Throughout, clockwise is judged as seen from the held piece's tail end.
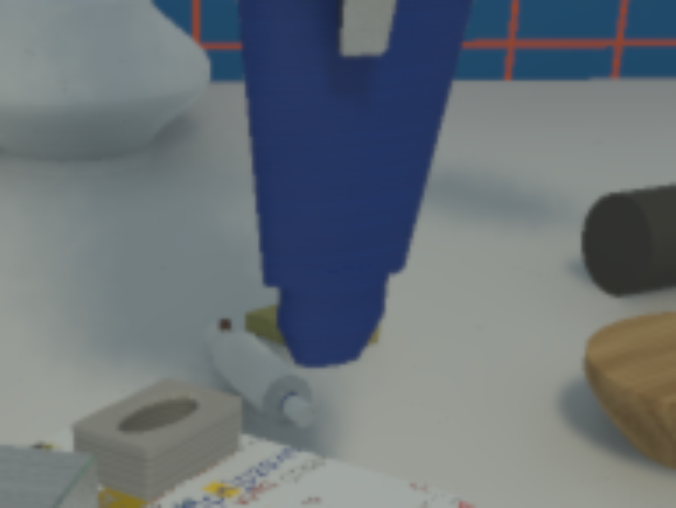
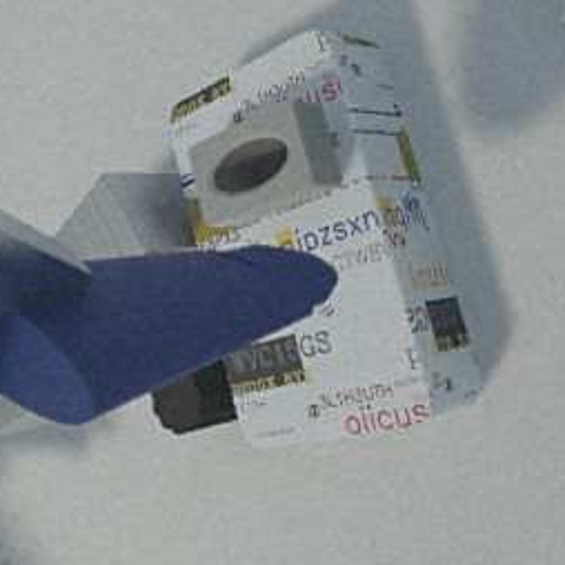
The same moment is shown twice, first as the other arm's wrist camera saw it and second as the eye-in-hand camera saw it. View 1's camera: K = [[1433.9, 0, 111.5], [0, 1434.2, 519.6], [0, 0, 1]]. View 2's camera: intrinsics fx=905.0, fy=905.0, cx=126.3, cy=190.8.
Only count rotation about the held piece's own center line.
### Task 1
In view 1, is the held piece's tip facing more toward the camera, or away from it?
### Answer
Away

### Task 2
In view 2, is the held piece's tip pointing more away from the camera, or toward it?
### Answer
Away

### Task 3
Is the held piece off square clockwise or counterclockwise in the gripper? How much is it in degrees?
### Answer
Counterclockwise, 17.4°

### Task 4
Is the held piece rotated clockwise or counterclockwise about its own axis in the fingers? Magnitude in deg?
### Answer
Counterclockwise, 17.4°
